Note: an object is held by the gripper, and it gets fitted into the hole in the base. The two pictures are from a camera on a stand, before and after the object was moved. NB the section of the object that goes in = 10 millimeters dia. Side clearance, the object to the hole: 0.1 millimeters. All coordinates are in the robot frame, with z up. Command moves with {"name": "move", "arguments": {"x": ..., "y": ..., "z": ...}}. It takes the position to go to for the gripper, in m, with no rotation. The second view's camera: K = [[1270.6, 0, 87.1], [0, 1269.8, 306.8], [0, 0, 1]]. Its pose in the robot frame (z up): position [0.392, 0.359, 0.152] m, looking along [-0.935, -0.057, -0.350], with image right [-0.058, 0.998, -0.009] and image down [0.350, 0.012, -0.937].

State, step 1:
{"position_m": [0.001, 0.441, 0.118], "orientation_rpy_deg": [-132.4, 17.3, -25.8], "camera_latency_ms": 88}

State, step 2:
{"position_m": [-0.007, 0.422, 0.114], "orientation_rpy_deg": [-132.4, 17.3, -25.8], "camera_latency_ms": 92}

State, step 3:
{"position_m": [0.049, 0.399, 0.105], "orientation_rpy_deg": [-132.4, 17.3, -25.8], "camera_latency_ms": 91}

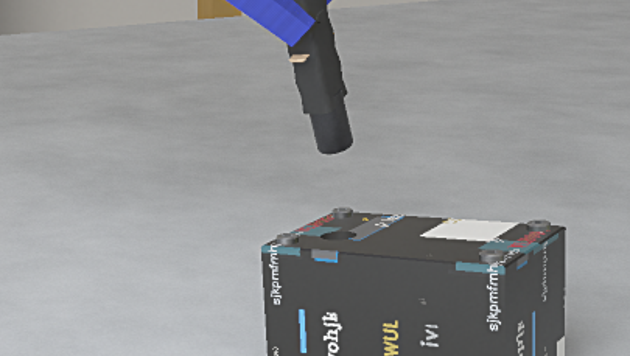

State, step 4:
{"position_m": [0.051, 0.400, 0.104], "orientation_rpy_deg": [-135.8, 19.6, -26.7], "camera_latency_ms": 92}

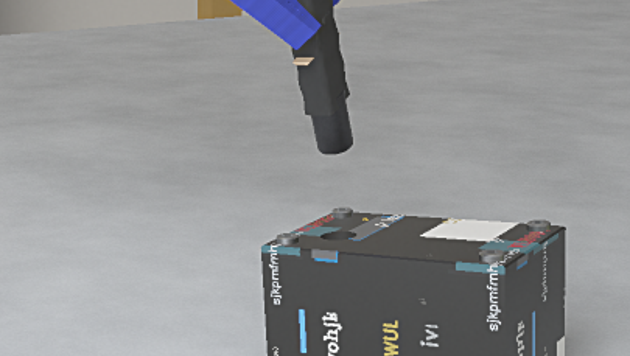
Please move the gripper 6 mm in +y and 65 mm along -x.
{"name": "move", "arguments": {"x": -0.014, "y": 0.406, "z": 0.104}}

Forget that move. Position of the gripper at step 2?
[-0.007, 0.422, 0.114]

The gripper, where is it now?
[0.051, 0.400, 0.104]
